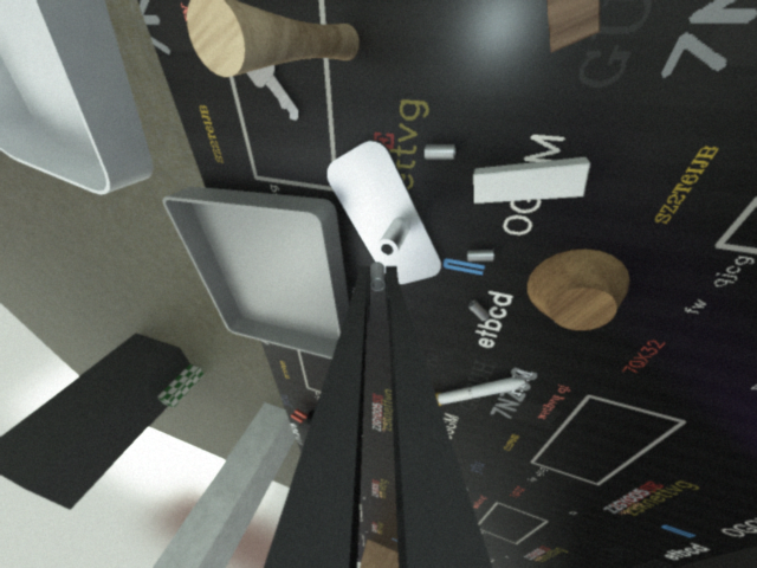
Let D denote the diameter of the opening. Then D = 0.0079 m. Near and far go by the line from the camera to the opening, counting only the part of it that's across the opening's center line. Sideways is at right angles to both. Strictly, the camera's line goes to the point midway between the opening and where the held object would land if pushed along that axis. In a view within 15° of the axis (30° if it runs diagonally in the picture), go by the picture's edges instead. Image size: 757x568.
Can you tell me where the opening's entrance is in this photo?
[387, 249]
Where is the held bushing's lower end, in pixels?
[377, 267]
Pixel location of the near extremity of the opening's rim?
[389, 244]
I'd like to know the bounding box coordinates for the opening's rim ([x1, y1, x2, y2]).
[380, 243, 393, 255]
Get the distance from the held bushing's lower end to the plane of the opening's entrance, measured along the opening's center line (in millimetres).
27 mm
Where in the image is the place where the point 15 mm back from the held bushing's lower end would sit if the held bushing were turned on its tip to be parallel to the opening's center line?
[367, 284]
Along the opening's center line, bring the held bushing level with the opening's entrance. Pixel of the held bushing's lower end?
[392, 242]
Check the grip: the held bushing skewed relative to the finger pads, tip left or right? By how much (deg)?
0°
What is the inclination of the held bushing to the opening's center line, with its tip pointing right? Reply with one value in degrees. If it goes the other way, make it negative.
-15
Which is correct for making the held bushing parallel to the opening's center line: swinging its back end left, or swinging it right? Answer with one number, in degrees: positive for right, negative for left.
-15
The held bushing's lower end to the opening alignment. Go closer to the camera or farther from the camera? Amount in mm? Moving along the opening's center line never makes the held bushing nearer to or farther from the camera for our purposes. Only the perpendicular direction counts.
Farther, 6 mm
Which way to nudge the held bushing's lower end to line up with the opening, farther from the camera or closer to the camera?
Farther
